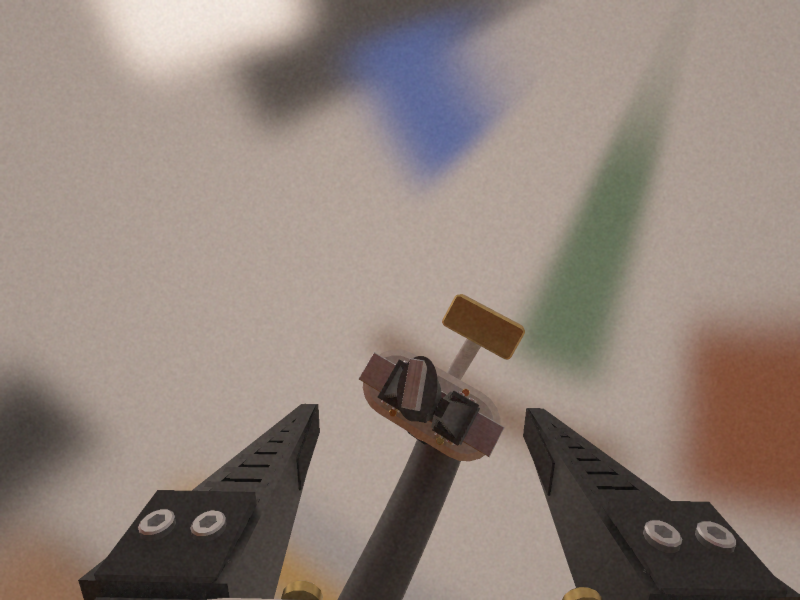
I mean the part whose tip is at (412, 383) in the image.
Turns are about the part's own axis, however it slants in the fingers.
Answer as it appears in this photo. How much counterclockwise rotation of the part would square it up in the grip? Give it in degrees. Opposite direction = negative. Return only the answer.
-20
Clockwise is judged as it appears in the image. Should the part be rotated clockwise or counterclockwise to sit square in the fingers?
Clockwise
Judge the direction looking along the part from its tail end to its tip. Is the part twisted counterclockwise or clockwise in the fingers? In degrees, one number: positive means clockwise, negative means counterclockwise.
20
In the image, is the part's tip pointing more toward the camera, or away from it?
Toward
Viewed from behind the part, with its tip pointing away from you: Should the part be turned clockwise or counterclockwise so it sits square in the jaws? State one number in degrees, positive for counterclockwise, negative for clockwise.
20
